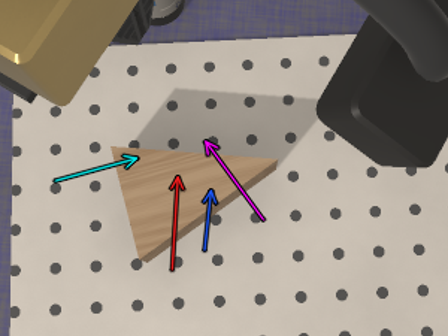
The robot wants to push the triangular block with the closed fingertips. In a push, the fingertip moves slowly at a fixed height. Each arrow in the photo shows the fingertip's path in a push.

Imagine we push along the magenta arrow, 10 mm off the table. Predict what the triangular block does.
It slides, and turns counterclockwise by about 50° (seen from above).
